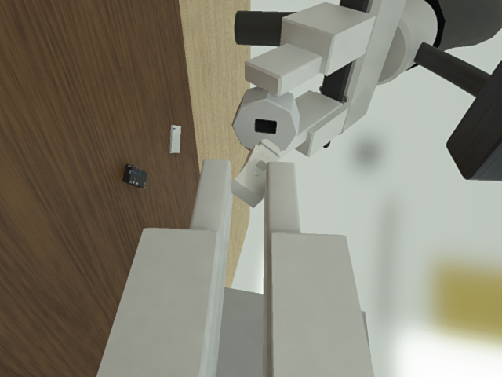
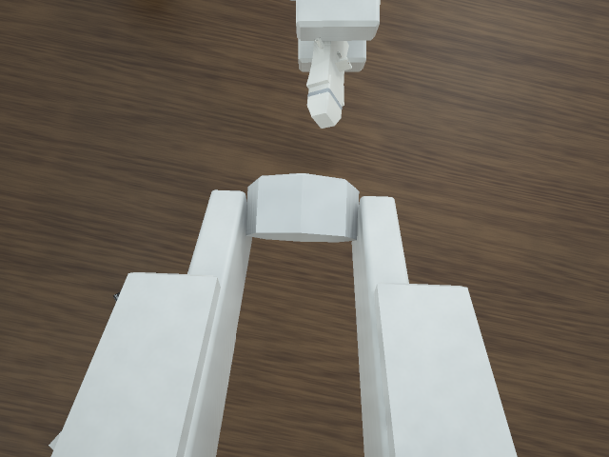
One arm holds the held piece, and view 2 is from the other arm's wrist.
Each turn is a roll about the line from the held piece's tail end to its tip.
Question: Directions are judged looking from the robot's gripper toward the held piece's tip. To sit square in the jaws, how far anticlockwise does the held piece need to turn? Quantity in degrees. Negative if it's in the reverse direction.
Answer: 30
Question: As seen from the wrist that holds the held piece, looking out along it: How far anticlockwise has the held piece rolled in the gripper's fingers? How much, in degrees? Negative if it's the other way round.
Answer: -30
